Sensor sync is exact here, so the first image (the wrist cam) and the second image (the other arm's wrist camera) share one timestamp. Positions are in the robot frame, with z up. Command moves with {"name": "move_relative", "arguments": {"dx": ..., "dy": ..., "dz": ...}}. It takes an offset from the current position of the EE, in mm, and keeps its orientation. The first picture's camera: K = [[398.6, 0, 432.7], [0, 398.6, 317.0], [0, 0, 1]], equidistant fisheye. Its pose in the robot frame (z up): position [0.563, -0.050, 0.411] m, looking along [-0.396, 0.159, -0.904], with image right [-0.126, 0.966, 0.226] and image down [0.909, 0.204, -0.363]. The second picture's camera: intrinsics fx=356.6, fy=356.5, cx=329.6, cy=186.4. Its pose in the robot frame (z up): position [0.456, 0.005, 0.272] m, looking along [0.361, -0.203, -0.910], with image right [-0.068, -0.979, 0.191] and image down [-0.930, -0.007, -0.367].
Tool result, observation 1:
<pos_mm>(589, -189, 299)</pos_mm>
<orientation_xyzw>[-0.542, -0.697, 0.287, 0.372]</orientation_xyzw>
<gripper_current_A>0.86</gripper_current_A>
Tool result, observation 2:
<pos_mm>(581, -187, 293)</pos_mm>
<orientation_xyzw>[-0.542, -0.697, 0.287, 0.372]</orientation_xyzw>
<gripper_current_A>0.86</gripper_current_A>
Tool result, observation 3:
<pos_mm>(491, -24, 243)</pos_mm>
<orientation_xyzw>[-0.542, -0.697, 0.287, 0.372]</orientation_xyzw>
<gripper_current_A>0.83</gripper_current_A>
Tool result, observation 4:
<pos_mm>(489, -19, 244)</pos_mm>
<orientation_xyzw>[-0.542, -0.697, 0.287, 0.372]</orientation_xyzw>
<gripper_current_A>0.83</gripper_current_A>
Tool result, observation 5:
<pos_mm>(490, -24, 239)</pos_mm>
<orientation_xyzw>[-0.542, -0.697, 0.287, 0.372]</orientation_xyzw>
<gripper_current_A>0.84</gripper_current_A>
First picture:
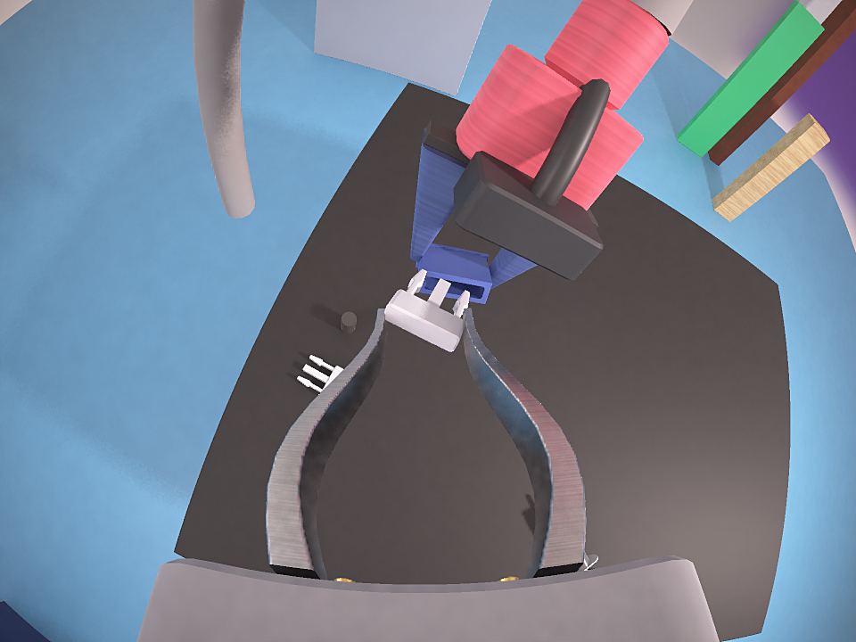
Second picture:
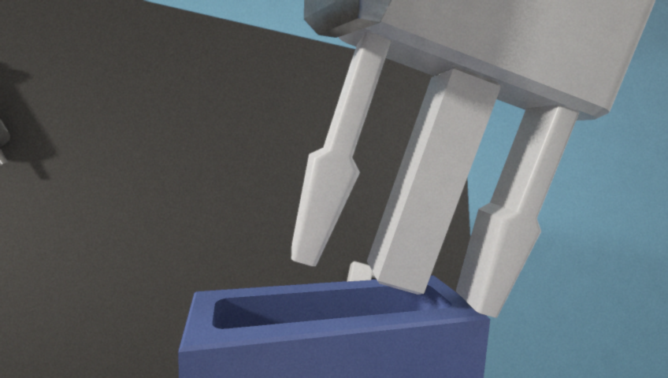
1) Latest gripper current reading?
0.84 A
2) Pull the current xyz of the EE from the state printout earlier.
(490, -24, 239)
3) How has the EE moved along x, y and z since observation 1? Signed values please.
(-99, 165, -60)
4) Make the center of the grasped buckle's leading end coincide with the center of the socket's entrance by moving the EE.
{"name": "move_relative", "arguments": {"dx": -2, "dy": 7, "dz": -4}}
